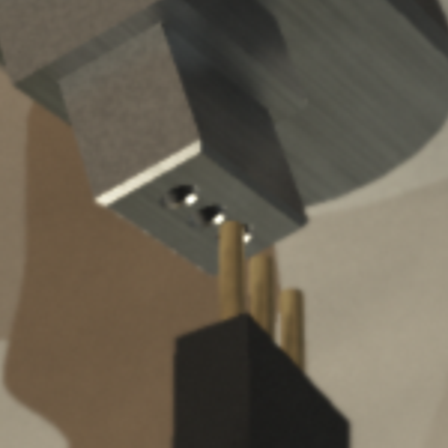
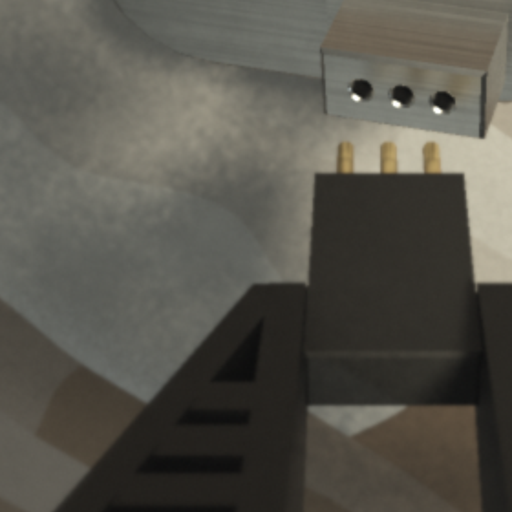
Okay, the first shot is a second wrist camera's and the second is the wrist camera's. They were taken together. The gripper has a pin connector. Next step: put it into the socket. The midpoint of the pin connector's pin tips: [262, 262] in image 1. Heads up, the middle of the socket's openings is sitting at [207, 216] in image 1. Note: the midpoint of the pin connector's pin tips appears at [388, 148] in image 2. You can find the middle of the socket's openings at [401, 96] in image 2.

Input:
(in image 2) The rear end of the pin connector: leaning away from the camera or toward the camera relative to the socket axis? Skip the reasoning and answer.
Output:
toward
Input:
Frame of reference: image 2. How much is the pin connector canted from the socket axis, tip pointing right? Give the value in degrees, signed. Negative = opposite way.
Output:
-11
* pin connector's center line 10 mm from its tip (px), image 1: [264, 413]
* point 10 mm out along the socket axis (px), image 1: [259, 369]
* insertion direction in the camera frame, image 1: [-0.30, -0.72, 0.62]
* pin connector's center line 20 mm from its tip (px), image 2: [390, 285]
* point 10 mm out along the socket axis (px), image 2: [369, 172]
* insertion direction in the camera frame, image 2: [0.27, -0.69, 0.68]
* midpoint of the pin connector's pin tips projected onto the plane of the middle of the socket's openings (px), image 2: [401, 117]
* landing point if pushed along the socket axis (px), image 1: [240, 199]
